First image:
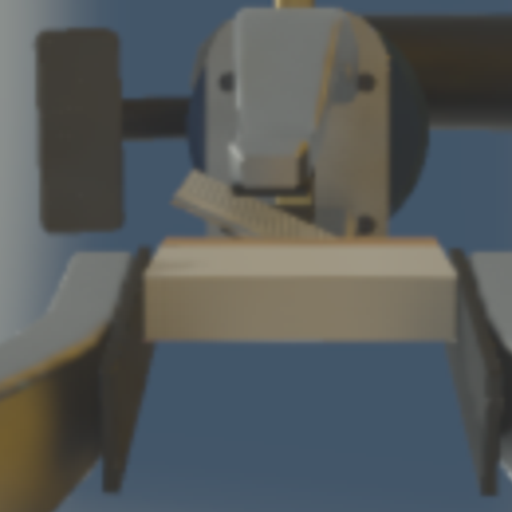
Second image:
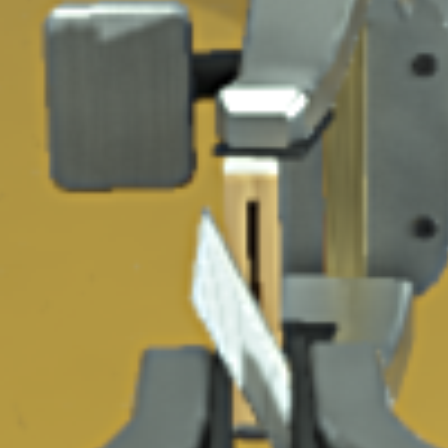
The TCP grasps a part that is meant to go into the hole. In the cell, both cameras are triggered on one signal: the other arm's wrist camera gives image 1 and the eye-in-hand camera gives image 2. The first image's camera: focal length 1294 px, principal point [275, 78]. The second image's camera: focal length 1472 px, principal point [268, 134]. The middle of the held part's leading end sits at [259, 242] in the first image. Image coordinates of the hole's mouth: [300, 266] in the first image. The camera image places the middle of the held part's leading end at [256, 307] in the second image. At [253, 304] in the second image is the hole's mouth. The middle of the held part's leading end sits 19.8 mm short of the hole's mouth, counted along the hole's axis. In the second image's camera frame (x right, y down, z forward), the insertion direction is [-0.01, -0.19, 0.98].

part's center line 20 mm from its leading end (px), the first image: [263, 220]
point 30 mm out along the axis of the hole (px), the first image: [300, 228]
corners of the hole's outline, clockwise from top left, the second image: [246, 201], [256, 201], [261, 403], [251, 404]
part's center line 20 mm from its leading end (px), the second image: [257, 363]
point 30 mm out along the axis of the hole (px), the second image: [254, 382]
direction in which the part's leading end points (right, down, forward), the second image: [-0.01, -0.19, 0.98]
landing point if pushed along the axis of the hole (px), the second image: [255, 262]
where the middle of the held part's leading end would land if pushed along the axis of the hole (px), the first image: [254, 269]
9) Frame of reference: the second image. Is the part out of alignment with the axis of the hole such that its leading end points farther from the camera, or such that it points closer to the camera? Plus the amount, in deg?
0 degrees
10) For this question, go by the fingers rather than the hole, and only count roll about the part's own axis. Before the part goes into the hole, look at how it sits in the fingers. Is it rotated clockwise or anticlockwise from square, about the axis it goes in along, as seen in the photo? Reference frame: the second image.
It's rotated anticlockwise from square.
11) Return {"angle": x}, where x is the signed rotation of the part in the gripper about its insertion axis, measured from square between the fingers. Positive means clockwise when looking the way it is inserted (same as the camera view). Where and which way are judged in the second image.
{"angle": -25}
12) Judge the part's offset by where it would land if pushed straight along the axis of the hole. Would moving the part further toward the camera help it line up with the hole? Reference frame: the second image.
No
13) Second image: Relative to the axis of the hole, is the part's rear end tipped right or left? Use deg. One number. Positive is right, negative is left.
0
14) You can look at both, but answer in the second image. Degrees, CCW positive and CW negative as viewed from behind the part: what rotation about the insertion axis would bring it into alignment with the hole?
-25°
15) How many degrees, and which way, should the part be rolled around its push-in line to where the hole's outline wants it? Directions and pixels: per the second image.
25° clockwise.
